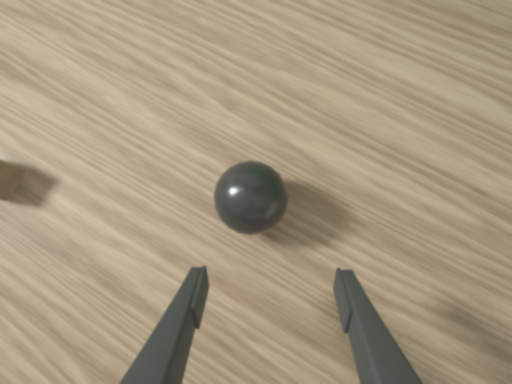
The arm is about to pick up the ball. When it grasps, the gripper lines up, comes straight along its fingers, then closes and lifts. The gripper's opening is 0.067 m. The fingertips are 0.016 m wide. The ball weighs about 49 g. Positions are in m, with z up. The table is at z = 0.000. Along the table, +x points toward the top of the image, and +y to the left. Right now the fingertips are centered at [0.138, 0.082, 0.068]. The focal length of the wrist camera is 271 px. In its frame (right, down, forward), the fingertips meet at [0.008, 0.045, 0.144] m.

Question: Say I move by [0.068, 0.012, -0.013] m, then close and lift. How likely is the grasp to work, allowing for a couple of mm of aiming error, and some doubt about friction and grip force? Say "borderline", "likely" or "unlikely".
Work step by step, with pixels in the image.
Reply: Open fingertips: [198, 164] and [302, 164]
Their height above the table: 0.054 m
Way in: clear.
The fingers overlap it by 0.007 m from their tips.
They meet a corner or a slope.
That's too steep for friction to hold.
Answer: unlikely
